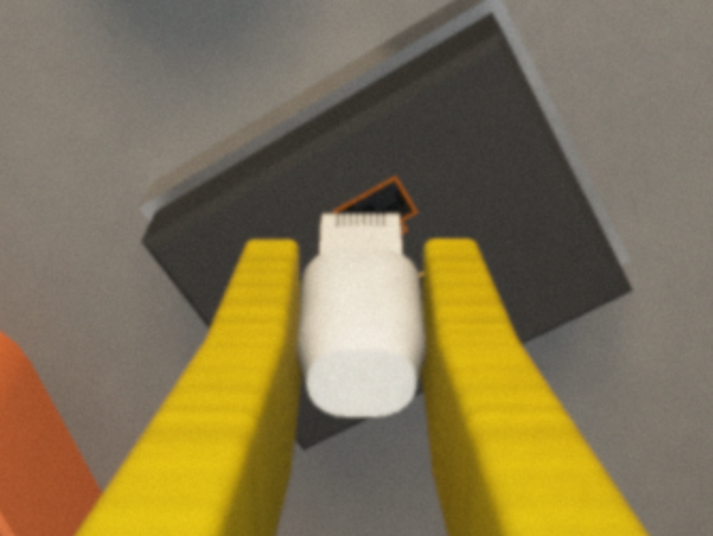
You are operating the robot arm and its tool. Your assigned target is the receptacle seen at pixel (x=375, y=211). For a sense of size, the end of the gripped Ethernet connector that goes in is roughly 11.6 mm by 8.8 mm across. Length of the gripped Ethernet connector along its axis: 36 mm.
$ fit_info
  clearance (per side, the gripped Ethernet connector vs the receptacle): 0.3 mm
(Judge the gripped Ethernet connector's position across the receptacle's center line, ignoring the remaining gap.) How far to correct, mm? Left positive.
-2.5 mm

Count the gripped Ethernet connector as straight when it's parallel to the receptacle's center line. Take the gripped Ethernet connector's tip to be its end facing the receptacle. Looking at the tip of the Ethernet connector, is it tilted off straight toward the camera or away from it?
Toward

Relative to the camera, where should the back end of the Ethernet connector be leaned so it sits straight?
Toward the camera

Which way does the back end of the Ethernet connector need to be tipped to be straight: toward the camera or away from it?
The back end needs to be tipped toward the camera.

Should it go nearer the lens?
No

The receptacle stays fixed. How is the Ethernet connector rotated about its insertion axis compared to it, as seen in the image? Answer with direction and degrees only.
clockwise 31 degrees

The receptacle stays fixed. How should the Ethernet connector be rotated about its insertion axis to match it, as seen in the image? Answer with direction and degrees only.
counterclockwise 31 degrees

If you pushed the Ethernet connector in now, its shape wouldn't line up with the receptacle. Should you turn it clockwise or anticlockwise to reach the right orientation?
Turn it anticlockwise.
